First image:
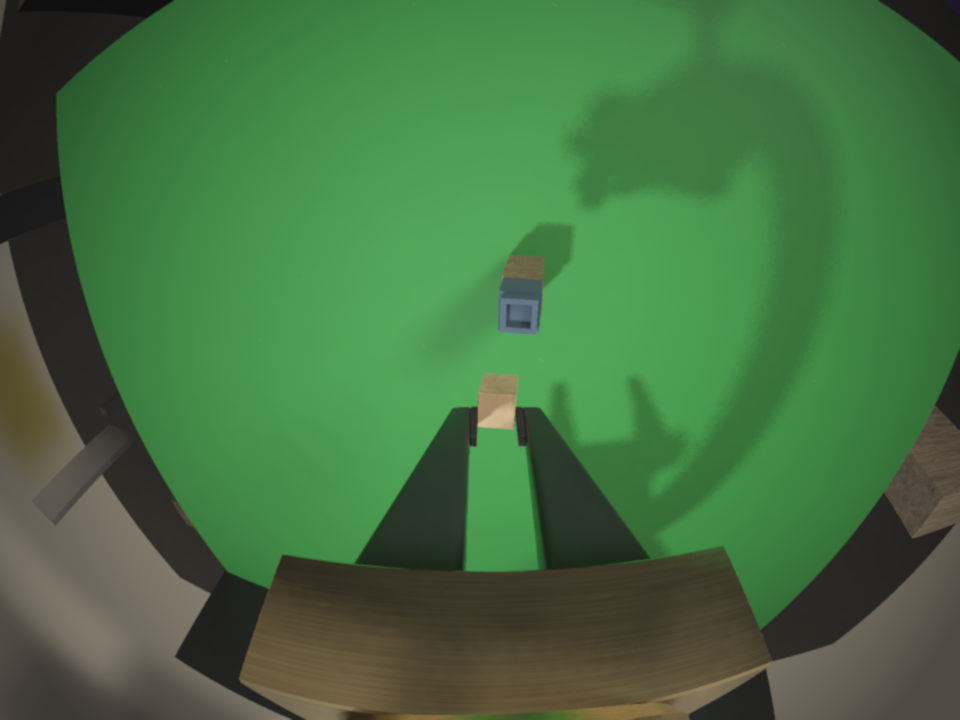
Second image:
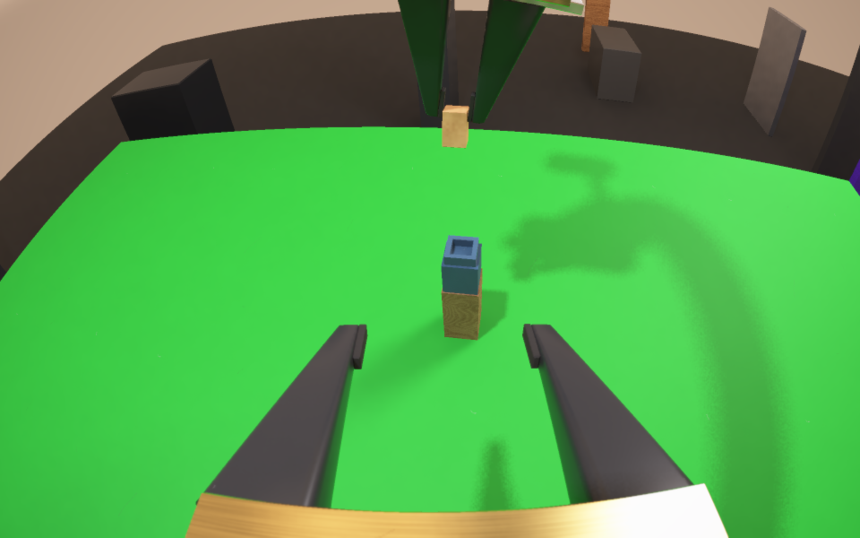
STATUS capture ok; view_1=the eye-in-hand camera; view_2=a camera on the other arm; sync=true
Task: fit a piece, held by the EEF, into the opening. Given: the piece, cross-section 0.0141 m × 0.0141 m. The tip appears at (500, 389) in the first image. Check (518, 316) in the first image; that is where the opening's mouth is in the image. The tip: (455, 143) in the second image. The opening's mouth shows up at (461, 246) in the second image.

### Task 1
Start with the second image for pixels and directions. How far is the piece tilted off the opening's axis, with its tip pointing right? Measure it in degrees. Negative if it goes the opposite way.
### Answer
-3
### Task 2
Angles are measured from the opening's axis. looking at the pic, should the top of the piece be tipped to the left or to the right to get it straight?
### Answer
left
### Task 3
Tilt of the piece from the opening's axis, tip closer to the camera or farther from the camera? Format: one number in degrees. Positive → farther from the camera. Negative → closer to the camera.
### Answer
-11
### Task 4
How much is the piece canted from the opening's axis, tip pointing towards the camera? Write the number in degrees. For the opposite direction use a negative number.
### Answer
11
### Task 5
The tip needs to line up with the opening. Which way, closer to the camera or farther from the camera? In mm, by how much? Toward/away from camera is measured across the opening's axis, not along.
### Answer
Closer, 3 mm
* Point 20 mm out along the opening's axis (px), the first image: (516, 330)
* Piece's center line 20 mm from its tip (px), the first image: (496, 409)
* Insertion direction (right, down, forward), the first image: [0.14, -0.48, 0.87]
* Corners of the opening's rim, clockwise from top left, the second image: (452, 239), (473, 240), (470, 255), (449, 253)
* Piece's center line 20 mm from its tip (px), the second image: (455, 112)
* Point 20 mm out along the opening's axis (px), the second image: (461, 226)
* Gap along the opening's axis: 86 mm
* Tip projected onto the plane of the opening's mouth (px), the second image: (458, 244)
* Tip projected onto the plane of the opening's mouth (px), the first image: (515, 313)
